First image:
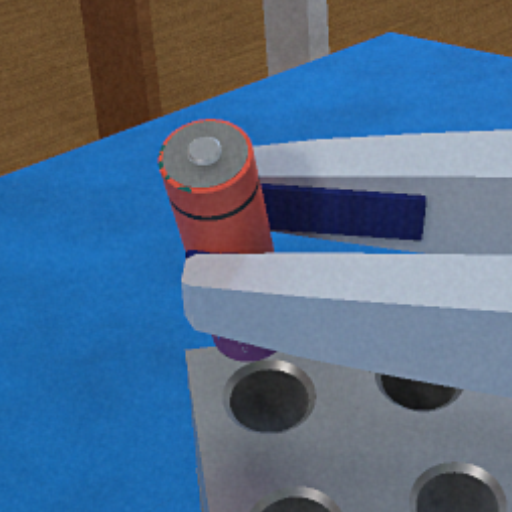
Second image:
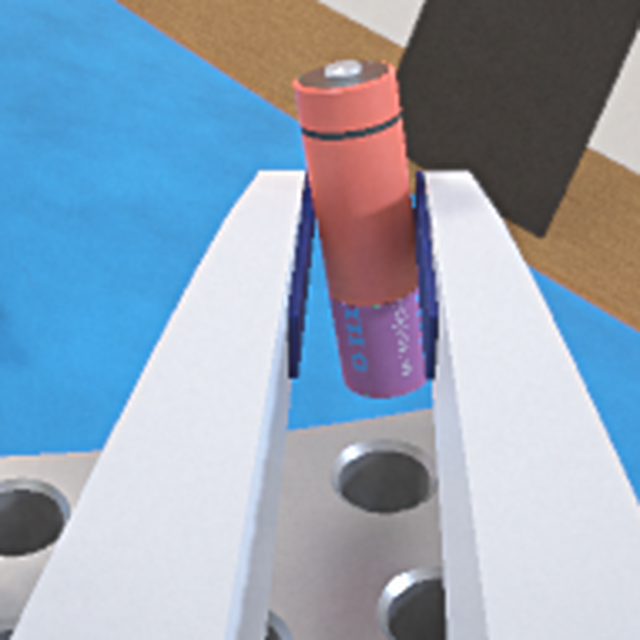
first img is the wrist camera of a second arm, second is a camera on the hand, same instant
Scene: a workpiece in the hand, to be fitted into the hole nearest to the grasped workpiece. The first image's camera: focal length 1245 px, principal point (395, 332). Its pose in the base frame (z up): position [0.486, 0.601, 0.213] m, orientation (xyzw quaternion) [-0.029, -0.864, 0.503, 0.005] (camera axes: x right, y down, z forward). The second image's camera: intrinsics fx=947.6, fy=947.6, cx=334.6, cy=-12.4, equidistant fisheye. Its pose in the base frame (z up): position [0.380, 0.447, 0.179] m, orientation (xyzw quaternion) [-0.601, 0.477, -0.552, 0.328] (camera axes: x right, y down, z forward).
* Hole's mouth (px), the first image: (269, 396)
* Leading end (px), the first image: (250, 329)
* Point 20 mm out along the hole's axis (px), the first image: (267, 331)
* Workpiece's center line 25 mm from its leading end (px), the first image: (230, 250)
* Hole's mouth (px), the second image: (384, 475)
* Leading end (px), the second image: (388, 374)
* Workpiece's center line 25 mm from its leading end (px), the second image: (367, 235)
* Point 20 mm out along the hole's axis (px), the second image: (388, 386)
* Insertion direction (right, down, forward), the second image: [0.00, 0.96, 0.27]
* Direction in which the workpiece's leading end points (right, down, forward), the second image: [0.14, 0.97, 0.17]
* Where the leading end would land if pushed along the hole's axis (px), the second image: (385, 462)
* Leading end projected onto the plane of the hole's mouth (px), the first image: (253, 394)
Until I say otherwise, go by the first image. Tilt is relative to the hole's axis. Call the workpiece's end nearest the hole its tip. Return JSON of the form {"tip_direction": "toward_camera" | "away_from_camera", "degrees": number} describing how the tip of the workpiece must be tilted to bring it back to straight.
{"tip_direction": "toward_camera", "degrees": 8}
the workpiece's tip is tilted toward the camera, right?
no
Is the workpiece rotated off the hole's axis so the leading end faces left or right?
Right
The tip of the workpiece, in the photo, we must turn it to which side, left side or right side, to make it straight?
left
